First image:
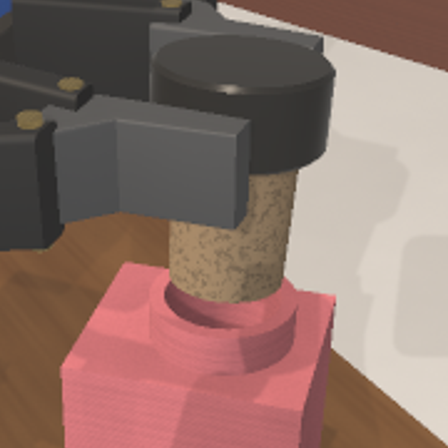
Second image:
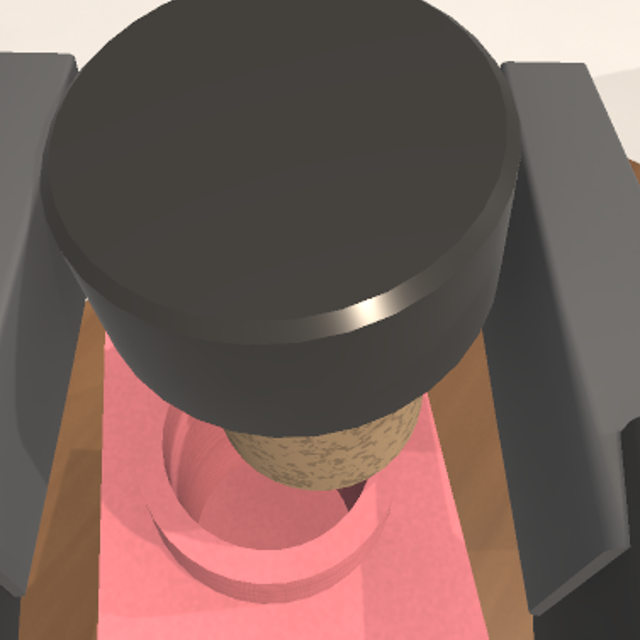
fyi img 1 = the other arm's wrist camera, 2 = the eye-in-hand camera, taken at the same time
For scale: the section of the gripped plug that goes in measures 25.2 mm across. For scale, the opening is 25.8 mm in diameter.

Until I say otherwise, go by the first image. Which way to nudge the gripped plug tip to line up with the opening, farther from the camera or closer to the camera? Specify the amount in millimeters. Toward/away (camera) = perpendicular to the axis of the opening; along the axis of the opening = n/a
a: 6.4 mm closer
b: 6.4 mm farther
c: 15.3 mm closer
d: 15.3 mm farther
b
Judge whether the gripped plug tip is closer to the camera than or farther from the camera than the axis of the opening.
Closer
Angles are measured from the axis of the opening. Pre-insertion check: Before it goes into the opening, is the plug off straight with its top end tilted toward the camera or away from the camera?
Its top end is tilted 5.0° away from the camera.
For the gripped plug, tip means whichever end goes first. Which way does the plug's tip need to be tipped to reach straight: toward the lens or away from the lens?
Away from the lens, by 5.0°.
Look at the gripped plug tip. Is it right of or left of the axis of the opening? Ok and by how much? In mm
Right, 0.4 mm
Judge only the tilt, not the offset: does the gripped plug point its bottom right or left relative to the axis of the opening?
Left
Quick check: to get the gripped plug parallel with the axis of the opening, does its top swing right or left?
Left
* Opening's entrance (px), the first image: [223, 295]
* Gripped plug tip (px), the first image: [225, 275]
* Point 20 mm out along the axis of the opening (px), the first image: [226, 215]
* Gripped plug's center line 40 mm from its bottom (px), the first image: [240, 91]
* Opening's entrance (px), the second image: [267, 434]
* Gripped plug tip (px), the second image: [317, 382]
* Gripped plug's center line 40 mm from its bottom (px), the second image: [281, 168]
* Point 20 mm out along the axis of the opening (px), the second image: [263, 361]
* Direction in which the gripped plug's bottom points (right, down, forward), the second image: [0.12, 0.66, 0.74]
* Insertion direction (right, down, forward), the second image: [0.03, 0.67, 0.74]
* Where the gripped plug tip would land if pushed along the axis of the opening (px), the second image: [316, 413]
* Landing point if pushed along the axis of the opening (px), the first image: [224, 311]
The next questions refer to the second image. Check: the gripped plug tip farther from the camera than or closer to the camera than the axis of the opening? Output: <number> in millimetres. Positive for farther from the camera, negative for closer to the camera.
2.5
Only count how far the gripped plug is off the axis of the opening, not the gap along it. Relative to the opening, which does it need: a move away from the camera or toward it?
toward
